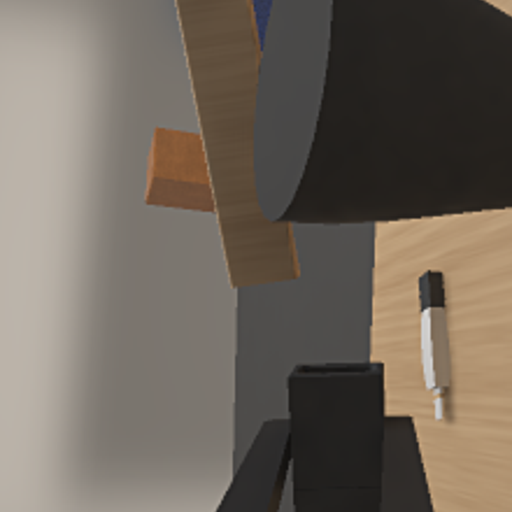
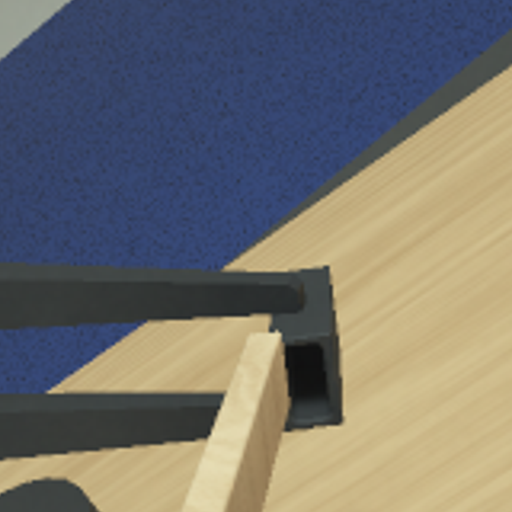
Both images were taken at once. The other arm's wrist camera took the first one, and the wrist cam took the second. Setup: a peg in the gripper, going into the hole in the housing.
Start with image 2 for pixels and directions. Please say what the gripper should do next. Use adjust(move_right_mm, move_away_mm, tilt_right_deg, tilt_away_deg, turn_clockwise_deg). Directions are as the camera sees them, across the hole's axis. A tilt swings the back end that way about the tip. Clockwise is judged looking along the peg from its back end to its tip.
adjust(5.9, 11.0, 5, 6, -1)
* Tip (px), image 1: (266, 281)
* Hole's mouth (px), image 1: (337, 368)
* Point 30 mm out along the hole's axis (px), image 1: (330, 208)
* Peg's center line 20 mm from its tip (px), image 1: (245, 170)
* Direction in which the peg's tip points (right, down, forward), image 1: [0.14, 0.97, 0.19]
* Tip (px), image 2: (269, 371)
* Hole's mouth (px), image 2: (306, 384)
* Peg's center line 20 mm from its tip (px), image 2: (252, 424)
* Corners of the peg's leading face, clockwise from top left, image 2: (247, 334), (281, 331), (290, 407), (257, 409)
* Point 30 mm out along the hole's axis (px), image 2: (305, 480)
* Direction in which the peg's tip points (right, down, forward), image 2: [0.17, -0.46, 0.87]
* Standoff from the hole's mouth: 17.2 mm
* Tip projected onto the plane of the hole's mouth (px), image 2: (272, 322)
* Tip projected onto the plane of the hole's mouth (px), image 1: (270, 374)

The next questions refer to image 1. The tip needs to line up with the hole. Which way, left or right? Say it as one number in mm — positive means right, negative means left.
12.3

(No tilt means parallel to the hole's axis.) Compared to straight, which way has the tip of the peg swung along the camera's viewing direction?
Away from the camera

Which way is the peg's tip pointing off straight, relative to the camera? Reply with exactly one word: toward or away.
away
